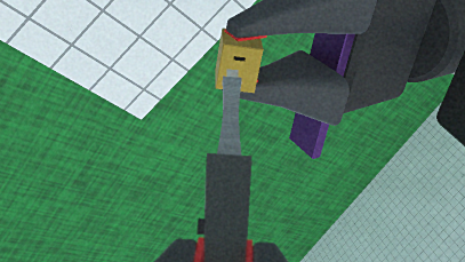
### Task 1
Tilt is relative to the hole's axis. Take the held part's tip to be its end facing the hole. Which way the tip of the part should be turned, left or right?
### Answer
It should be turned to the left.

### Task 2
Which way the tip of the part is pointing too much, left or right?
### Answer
It points too much to the right.

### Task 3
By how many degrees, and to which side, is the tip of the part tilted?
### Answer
3° to the right

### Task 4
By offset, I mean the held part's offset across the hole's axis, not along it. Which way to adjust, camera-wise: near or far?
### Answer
Far.

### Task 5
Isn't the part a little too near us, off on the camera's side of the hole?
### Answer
Yes

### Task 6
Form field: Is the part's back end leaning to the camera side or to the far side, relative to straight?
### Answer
The back end leans 2° to the camera side.

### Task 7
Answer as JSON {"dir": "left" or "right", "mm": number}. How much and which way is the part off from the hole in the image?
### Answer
{"dir": "left", "mm": 2.9}
